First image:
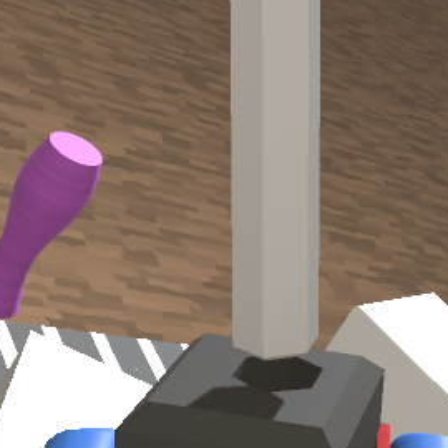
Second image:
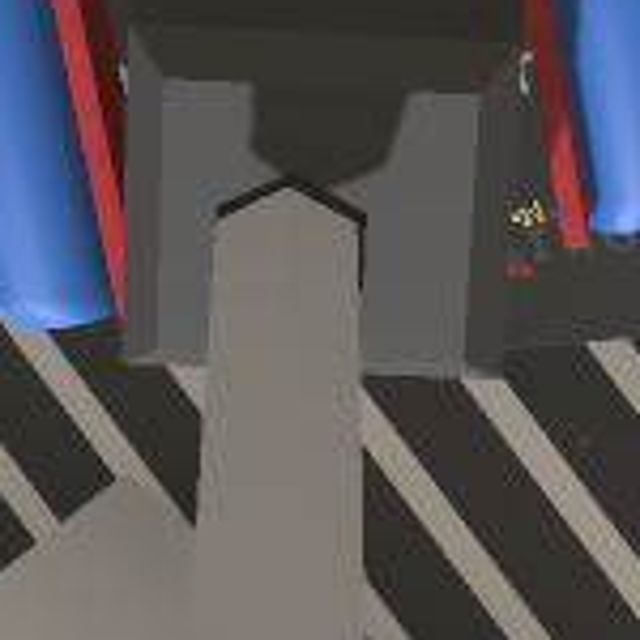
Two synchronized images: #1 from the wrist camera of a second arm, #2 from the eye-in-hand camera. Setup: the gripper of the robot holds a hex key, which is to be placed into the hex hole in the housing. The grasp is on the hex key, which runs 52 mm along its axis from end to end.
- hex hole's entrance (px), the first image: [278, 372]
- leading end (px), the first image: [276, 345]
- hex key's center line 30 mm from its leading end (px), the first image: [275, 2]
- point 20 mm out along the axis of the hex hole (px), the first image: [291, 154]
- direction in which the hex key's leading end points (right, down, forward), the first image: [-0.03, 0.98, 0.19]
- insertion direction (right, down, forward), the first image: [-0.09, 0.97, 0.21]
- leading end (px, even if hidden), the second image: [285, 253]
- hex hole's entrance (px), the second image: [289, 248]
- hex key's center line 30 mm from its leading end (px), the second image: [277, 625]
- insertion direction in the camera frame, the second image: [-0.07, -0.35, 0.93]
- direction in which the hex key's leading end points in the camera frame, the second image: [-0.13, -0.37, 0.92]
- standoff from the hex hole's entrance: 3.1 mm
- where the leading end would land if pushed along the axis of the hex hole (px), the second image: [290, 223]
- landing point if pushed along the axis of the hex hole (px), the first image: [274, 379]
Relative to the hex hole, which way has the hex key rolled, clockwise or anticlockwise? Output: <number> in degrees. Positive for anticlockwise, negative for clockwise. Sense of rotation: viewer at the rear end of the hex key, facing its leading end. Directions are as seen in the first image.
0
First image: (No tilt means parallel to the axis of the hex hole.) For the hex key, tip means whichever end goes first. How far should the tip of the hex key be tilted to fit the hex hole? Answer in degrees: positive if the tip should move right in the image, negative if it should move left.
-3°
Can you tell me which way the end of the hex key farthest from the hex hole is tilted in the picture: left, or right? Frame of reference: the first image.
Left
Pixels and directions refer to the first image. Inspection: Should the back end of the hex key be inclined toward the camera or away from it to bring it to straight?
The back end should be inclined 2° toward the camera.
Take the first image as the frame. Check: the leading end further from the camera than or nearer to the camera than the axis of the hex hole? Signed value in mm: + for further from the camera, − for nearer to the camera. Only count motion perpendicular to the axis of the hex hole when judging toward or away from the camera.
-1.3
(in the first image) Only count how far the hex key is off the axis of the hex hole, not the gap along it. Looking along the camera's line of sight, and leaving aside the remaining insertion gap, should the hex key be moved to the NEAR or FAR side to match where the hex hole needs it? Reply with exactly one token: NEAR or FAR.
FAR
